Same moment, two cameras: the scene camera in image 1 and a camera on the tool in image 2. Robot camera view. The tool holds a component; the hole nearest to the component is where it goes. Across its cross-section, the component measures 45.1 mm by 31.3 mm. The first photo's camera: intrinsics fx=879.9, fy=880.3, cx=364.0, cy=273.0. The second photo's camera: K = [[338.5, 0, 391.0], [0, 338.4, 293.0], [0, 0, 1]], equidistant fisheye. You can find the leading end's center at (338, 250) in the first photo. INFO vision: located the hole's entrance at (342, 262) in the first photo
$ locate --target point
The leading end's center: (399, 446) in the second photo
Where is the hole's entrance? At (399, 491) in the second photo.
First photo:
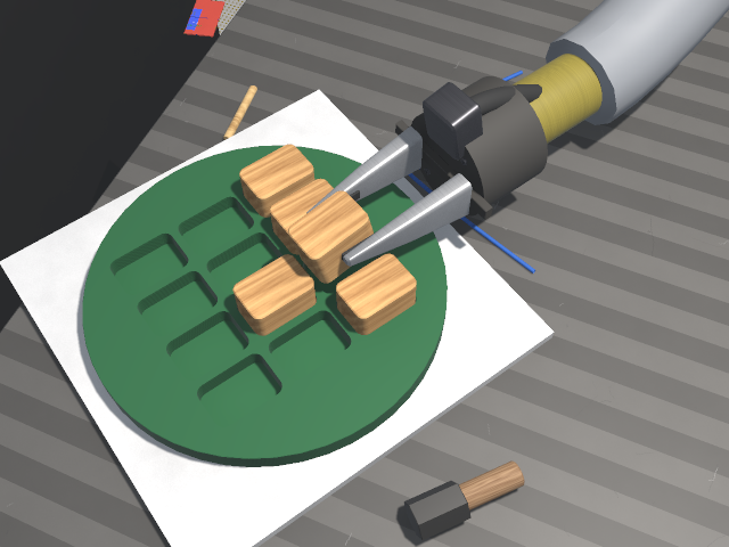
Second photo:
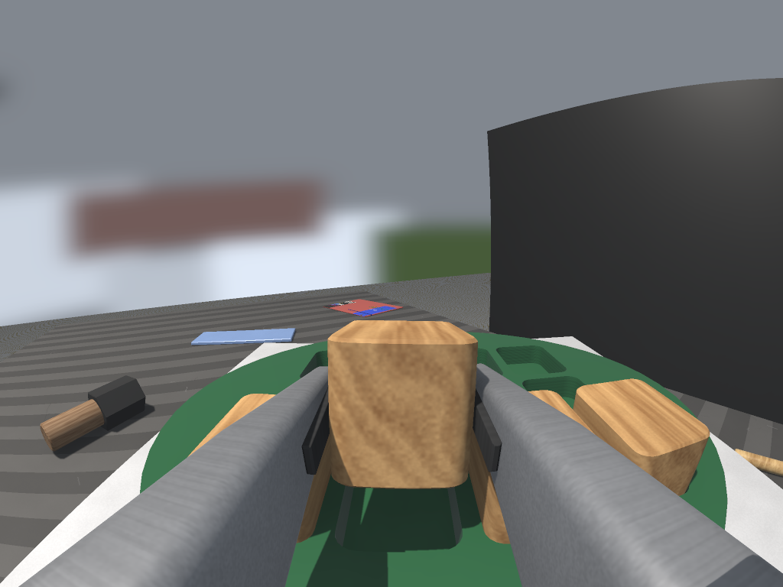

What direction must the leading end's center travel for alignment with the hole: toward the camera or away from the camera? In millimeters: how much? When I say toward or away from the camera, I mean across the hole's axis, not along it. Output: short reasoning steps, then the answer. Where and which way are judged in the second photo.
The second photo: leading end at (399, 446), hole at (399, 491)
The first photo: leading end at (338, 250), hole at (342, 262)
Let g be the gap along the axis, d the offset away from the second photo's camera, and s the offset to the right in the second photo
s ≈ 0.2 mm
In the second photo it looks 12.7 mm out along the axis: 0.73 g + 0.69 d = 12.7
In the first photo it looks 7.8 mm out along the axis: 0.55 g - 0.46 d + 0.7 s = 7.8
Solving: g = 15.6 mm, d = 1.9 mm
Final answer: 1.9 mm toward
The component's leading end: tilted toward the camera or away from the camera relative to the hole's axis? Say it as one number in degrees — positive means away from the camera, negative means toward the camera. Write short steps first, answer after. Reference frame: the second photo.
Leading end at (399, 446)
30 mm back along its center line: (401, 340)
If it were straight, that would be at (397, 345)
The difference has a component of 6.4 px away from the camera
At about 1.26 px/mm, that's 6.4 / 1.26 = 5.1 mm
Its top leans asin(5.1 / 30) = 10° that way, so its leading end points toward the camera
Final answer: -10
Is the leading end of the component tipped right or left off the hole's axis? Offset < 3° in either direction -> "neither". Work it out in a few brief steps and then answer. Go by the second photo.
Leading end at (399, 446)
30 mm back along its center line: (401, 340)
If it were straight, that would be at (397, 345)
The difference has a component of 4.6 px right
At about 4.0 px/mm, that's 4.6 / 4.0 = 1.2 mm
Its top leans asin(1.2 / 30) = 2° that way, so its leading end points left
Final answer: neither
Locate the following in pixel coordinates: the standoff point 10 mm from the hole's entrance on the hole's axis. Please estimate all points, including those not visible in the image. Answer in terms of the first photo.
(341, 253)
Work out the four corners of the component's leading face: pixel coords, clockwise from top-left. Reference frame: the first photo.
(299, 255), (351, 216), (378, 244), (325, 285)
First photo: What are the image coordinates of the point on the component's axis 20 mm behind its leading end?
(332, 234)
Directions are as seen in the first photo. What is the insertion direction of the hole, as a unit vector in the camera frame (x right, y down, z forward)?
[0.02, 0.53, 0.85]
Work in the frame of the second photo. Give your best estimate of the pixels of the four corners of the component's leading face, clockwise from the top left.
(355, 417), (443, 418), (467, 487), (331, 485)
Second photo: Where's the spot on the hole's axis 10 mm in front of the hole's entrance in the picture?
(399, 466)
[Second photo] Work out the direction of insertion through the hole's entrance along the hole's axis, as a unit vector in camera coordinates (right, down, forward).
[0.02, 0.98, 0.17]
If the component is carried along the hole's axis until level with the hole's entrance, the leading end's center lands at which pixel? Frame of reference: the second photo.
(400, 487)
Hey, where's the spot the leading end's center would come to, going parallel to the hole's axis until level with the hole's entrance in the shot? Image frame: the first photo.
(339, 263)
